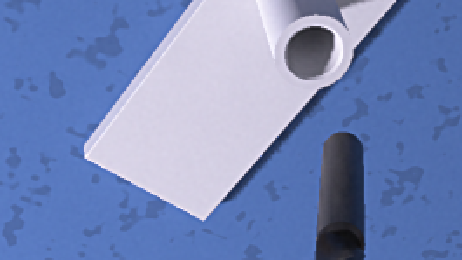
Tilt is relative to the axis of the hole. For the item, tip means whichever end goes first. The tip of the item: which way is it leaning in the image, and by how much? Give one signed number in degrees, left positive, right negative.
-7°

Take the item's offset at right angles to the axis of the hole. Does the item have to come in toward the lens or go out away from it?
in

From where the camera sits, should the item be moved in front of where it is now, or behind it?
in front

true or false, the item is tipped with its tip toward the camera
false
